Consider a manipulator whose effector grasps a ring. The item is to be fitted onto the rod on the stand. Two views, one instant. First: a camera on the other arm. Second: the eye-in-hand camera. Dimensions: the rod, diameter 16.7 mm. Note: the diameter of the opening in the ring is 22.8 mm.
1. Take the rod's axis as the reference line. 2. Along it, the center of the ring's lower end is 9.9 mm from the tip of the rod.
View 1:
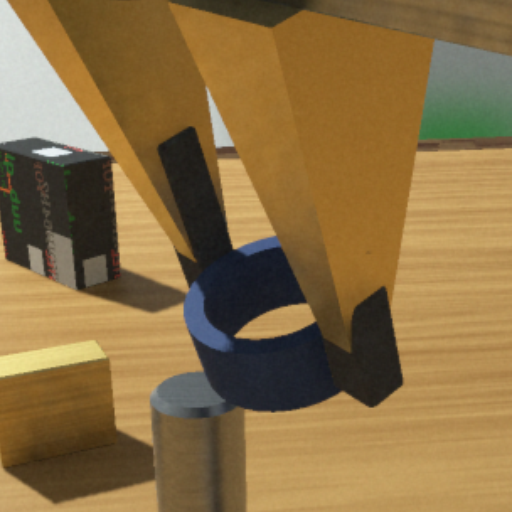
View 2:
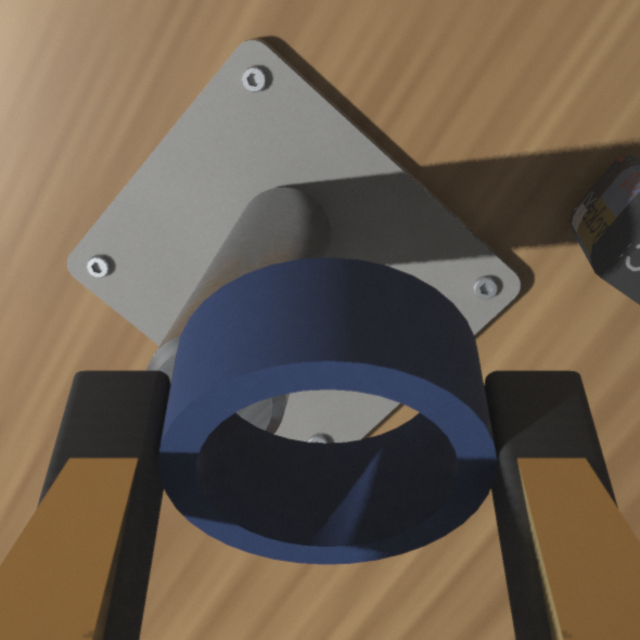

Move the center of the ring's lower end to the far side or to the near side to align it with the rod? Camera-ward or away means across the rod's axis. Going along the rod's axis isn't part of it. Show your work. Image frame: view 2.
View 2: leading end at (327, 370), rod at (211, 401)
View 1: leading end at (290, 348), rod at (197, 388)
Let g be the gap along the axis, d the offset away from view 2's camera, and s the offset to the right in view 2
s ≈ 10.6 mm
In view 2 it looks -7.1 mm out along the axis: 0.52 g + 0.85 d - 0.09 s = -7.1
In view 1 it looks 5.9 mm out along the axis: 0.89 g - 0.12 d - 0.43 s = 5.9
Solving: g = 10.0 mm, d = -13.3 mm
Answer: far side
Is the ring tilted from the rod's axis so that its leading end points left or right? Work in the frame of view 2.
left
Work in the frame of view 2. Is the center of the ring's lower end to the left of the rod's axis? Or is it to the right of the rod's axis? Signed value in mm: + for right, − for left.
10.6
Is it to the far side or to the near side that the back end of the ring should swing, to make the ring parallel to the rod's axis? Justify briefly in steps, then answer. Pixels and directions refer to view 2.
Leading end at (327, 370)
10 mm back along its center line: (327, 452)
If it were straight, that would be at (317, 422)
The difference has a component of 30.3 px to the far side
At about 9.76 px/mm, that's 30.3 / 9.76 = 3.1 mm
Its back end leans asin(3.1 / 10) = 18° that way, so its leading end points to the near side
Answer: near side
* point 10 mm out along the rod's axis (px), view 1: (194, 336)
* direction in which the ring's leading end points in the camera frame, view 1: [0.24, 0.71, 0.66]
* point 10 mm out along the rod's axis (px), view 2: (191, 448)
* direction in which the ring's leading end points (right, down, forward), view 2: [0.00, -0.69, 0.73]
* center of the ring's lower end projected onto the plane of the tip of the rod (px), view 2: (335, 329)
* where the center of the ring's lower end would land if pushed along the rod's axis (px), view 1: (290, 402)
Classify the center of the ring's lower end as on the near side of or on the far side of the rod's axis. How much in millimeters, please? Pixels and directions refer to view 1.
5.7 mm to the near side
